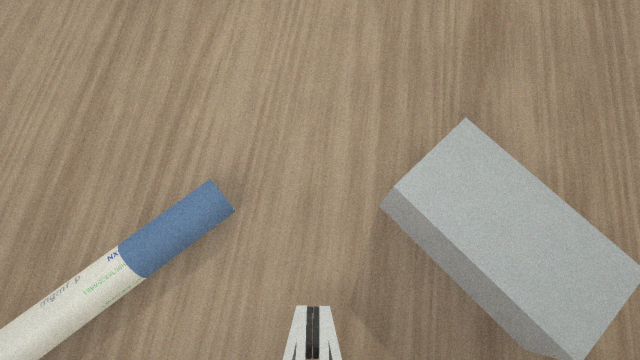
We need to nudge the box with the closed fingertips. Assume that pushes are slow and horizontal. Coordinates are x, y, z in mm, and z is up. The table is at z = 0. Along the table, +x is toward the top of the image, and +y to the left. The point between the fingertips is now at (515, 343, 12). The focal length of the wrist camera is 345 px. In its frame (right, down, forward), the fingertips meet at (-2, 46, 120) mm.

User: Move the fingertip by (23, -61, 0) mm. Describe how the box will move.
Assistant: It slides along with almost no turn.

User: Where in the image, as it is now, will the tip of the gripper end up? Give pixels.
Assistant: (477, 246)

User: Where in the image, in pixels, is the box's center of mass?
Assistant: (495, 234)

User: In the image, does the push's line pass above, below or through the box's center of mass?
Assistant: Through it

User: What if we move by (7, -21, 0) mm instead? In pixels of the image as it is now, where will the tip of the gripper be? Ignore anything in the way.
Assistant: (371, 290)

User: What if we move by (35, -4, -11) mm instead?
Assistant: (324, 218)

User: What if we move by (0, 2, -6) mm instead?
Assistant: (308, 311)
